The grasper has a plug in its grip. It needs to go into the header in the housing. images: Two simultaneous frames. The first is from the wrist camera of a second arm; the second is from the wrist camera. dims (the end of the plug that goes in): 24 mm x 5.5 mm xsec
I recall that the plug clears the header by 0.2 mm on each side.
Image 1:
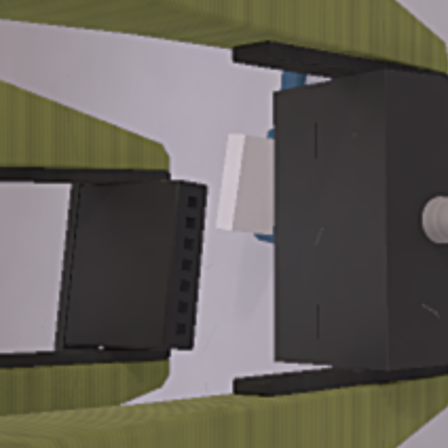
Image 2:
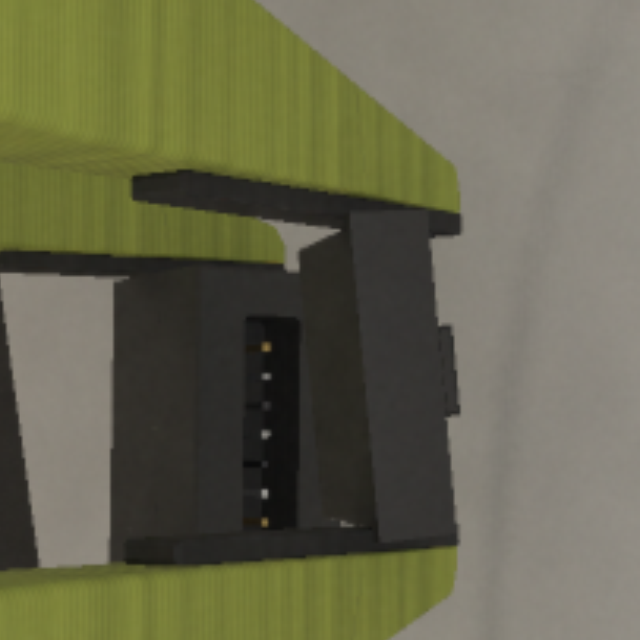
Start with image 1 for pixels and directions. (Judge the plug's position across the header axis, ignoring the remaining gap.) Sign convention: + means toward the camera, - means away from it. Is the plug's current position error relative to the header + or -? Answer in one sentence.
The error is +.
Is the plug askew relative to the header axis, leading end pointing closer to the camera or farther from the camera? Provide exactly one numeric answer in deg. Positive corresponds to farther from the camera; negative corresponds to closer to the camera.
+13
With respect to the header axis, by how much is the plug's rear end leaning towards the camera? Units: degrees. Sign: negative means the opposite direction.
+13
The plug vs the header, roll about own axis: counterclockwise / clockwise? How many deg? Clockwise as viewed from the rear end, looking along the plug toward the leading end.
counterclockwise, 6°
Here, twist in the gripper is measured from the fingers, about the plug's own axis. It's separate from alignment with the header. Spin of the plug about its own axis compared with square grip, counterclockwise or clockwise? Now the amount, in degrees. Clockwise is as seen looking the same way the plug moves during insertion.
counterclockwise, 6°
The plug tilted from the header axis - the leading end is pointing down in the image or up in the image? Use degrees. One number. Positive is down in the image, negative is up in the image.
+1
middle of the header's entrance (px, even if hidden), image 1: (326, 227)
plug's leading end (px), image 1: (186, 265)
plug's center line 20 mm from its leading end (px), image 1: (92, 265)
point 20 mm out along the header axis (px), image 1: (246, 231)
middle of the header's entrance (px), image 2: (271, 434)
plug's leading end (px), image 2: (341, 381)
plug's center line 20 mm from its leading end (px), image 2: (395, 375)
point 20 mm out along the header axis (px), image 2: (360, 433)
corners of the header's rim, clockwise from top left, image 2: (244, 314), (300, 317), (297, 552), (241, 555)
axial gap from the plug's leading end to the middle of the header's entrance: 0.027 m
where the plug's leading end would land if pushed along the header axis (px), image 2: (221, 389)
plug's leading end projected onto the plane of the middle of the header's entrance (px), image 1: (290, 262)
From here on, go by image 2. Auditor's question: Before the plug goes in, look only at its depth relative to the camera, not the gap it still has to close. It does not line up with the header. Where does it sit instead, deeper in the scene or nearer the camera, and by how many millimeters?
Nearer the camera, 5 mm
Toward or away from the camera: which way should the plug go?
Away from the camera
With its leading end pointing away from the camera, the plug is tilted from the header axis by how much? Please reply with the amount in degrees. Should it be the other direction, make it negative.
+13
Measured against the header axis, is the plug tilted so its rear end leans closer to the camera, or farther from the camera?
closer
